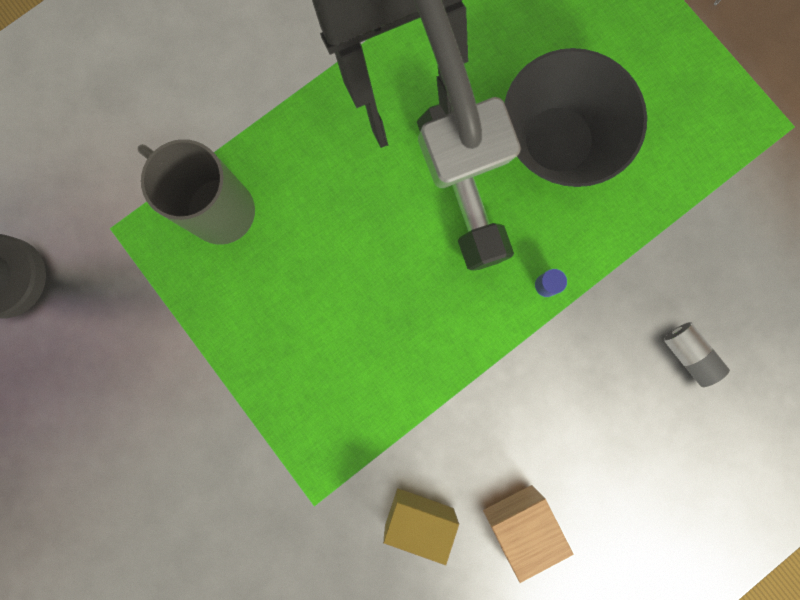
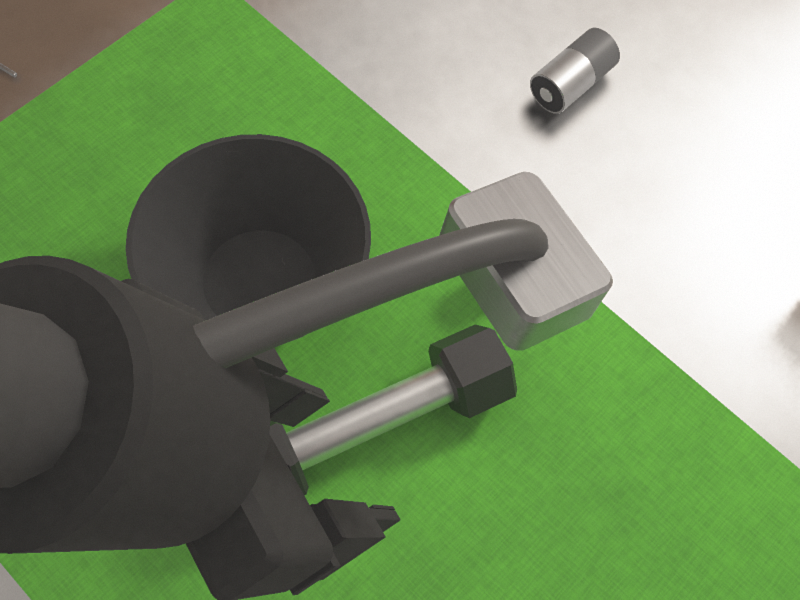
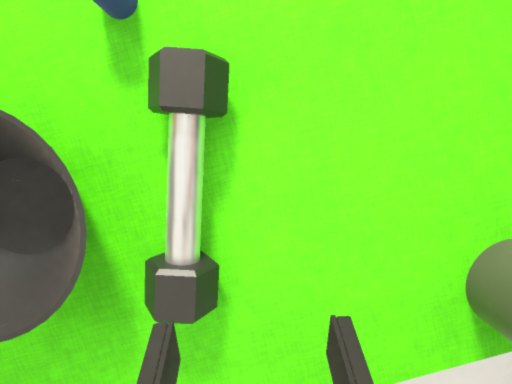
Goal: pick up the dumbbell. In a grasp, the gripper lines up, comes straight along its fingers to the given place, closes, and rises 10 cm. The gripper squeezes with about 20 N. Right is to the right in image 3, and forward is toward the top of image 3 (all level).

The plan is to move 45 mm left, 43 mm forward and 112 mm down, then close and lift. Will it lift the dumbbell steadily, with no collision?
Yes
